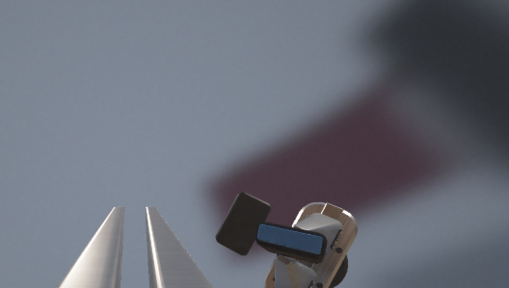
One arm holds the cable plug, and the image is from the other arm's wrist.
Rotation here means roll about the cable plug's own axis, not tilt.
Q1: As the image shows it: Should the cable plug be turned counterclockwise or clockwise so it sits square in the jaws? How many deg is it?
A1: clockwise, 16°
